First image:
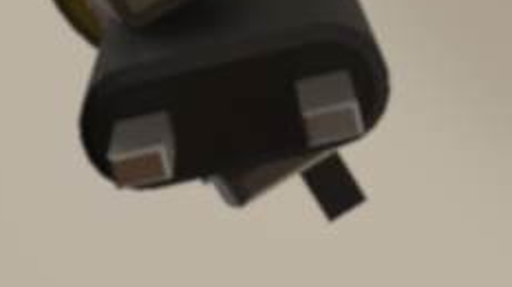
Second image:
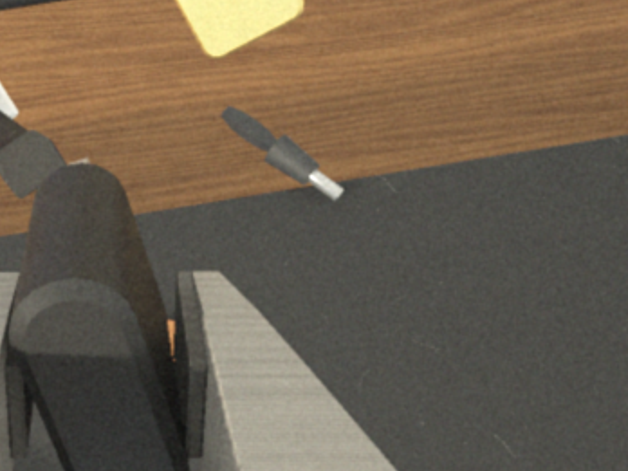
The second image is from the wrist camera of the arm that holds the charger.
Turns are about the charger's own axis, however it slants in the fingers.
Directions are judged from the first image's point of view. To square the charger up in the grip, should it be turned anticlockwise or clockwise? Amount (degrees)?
Anticlockwise, 18°
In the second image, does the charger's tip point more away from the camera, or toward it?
Away
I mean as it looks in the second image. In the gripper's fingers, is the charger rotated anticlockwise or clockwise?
Anticlockwise
